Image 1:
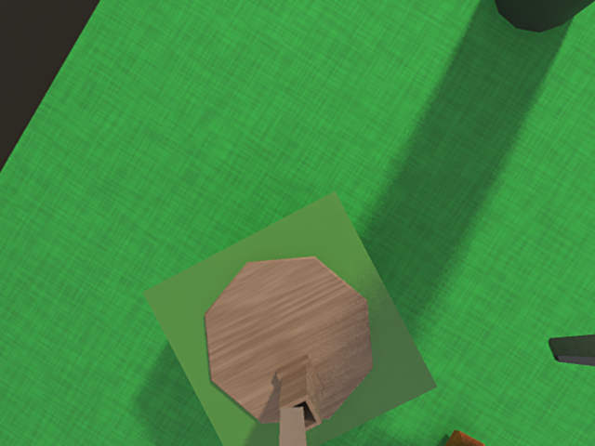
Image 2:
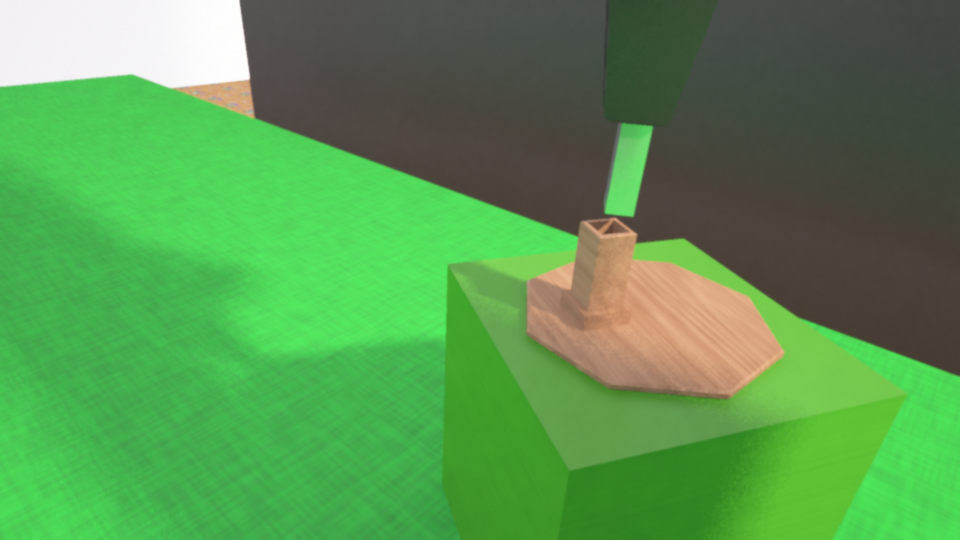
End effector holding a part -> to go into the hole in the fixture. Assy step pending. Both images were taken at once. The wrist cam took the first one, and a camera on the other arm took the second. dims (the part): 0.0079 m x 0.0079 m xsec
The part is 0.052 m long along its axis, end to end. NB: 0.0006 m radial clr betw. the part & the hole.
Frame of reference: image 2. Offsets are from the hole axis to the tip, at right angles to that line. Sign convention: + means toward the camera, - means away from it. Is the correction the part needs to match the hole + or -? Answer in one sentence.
The correction is +.
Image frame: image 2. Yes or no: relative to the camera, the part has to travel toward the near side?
Yes
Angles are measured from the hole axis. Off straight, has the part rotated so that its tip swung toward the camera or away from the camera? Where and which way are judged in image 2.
Away from the camera
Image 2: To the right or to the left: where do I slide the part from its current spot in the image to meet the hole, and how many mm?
To the left, 1.9 mm
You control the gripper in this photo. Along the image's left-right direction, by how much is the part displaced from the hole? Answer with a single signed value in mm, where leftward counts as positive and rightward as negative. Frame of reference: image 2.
-1.9 mm
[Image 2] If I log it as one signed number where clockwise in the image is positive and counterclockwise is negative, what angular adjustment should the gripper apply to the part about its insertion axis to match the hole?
-26°
